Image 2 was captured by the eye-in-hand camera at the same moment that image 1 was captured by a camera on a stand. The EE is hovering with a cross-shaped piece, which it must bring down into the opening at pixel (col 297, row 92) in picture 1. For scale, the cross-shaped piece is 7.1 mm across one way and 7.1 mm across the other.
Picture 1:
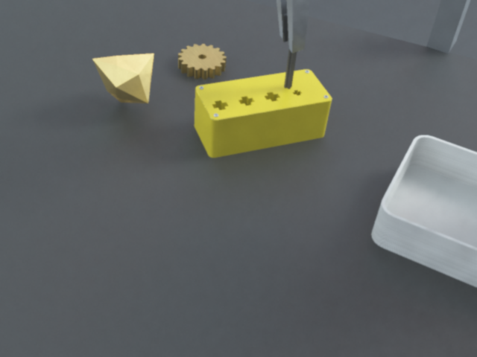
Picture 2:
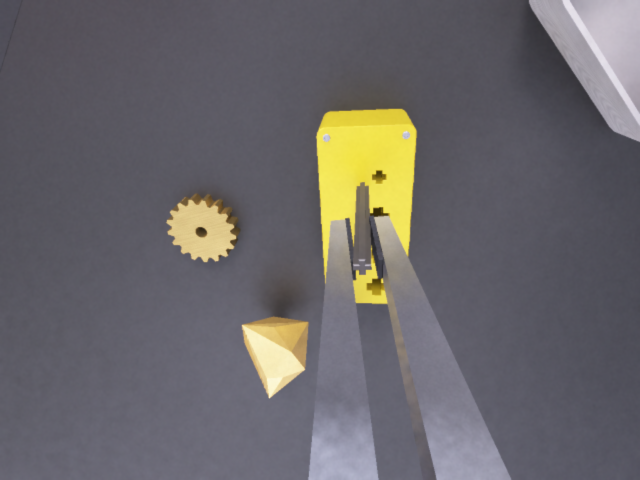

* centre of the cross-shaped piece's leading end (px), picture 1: (287, 87)
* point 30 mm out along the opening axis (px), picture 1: (301, 65)
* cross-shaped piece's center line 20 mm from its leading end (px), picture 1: (290, 69)
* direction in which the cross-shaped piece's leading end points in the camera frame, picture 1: [-0.06, 0.73, 0.68]
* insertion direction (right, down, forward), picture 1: [-0.07, 0.72, 0.69]
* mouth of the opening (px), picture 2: (379, 177)
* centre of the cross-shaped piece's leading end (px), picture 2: (362, 187)
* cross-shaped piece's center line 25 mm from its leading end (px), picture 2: (362, 205)
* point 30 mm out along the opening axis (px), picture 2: (382, 198)
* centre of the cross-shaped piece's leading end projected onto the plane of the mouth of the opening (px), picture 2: (362, 187)
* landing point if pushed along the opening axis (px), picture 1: (287, 87)
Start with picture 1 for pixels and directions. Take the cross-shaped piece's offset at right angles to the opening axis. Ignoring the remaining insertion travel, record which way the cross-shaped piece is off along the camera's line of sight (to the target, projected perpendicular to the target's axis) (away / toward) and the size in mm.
Away, 5.3 mm
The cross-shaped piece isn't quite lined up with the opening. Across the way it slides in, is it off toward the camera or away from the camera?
away
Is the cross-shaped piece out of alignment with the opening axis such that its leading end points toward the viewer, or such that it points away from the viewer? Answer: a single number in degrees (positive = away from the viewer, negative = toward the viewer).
-1
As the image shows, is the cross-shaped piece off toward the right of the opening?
No
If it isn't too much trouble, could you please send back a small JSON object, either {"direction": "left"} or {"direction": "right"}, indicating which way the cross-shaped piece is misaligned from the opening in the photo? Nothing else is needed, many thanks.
{"direction": "left"}
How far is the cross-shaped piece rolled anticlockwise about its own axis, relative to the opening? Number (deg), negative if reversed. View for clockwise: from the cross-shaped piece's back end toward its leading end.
2
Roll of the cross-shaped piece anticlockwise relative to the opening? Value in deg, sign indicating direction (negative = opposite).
2
